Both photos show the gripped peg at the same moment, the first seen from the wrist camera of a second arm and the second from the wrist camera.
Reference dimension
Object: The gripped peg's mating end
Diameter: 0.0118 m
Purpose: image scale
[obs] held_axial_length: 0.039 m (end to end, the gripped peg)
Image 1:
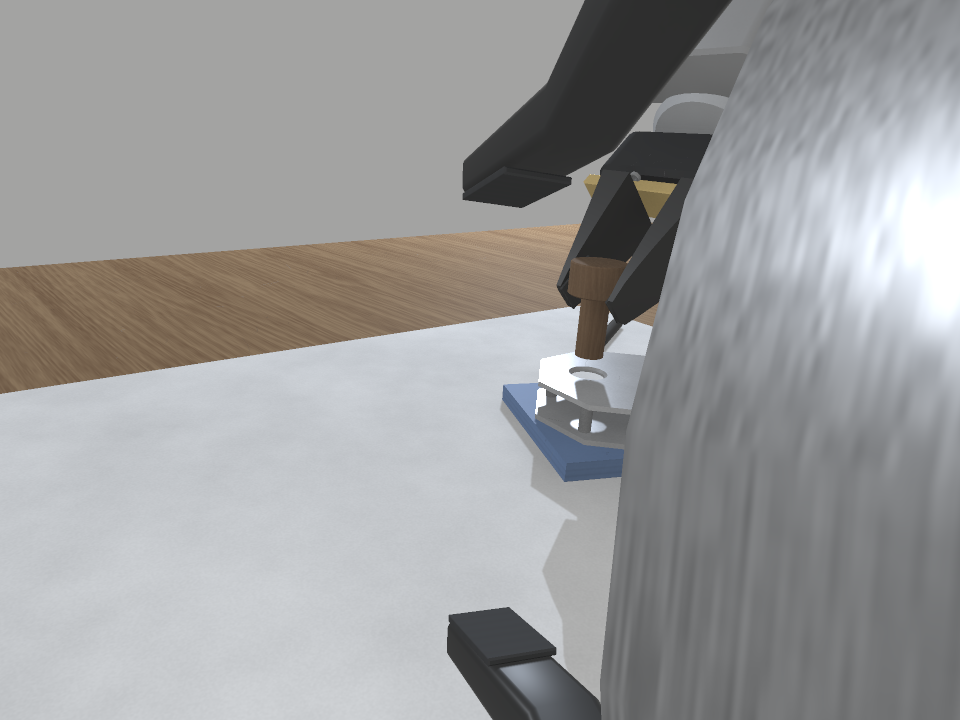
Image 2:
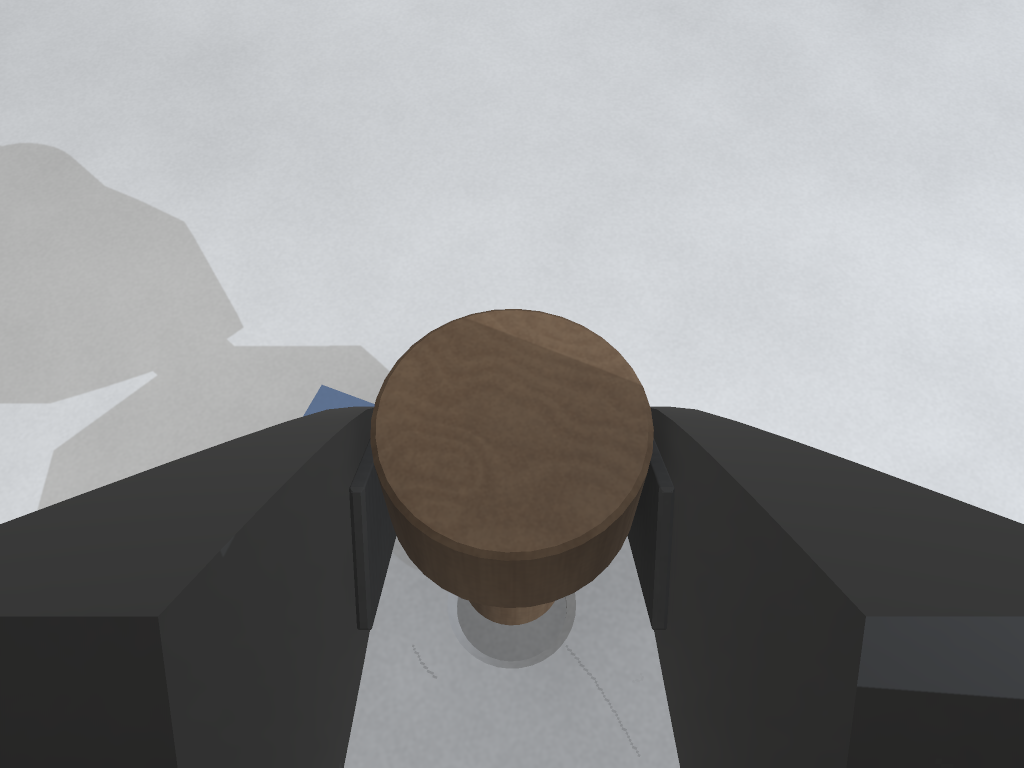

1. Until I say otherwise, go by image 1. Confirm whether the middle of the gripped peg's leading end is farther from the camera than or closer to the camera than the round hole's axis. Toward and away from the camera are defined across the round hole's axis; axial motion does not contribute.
Closer

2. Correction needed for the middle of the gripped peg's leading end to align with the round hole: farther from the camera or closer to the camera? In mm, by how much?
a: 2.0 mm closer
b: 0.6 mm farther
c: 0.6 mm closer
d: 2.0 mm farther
b

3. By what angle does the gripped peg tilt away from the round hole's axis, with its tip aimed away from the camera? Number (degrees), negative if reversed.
0.0

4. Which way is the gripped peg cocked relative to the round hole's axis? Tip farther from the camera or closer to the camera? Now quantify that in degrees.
0.0°
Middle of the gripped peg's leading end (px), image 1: (588, 355)
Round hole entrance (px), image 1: (588, 372)
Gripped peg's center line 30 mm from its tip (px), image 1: (597, 285)
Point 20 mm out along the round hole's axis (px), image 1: (593, 327)
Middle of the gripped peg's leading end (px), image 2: (512, 576)
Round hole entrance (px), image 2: (511, 603)
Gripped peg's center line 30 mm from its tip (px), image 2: (512, 470)
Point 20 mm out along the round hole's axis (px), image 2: (511, 547)
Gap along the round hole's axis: 8.1 mm
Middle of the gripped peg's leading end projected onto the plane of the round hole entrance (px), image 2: (512, 596)
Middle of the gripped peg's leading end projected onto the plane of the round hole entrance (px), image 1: (586, 373)

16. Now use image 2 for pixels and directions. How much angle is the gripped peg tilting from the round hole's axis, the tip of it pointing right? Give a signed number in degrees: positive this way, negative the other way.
0.0
